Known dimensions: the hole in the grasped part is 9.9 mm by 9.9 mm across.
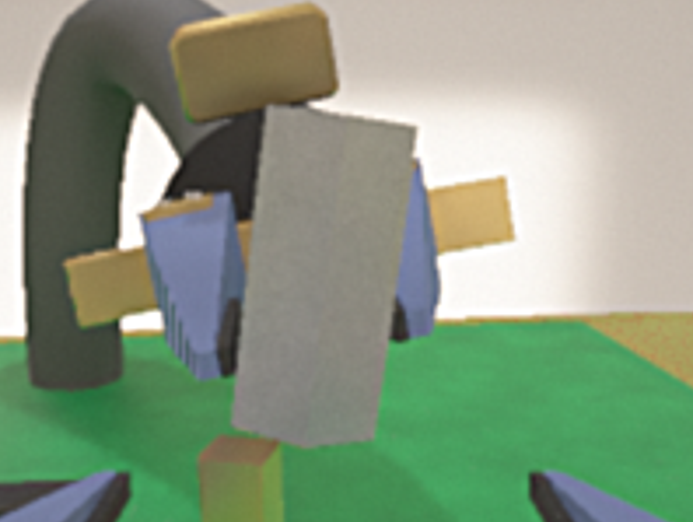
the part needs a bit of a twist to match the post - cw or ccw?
cw

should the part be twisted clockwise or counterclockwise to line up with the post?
clockwise

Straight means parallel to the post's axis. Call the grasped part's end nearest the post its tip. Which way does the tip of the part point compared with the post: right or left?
Left

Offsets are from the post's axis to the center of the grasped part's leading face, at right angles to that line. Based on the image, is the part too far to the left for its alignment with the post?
No

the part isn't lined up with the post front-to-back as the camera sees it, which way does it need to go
forward, toward the camera
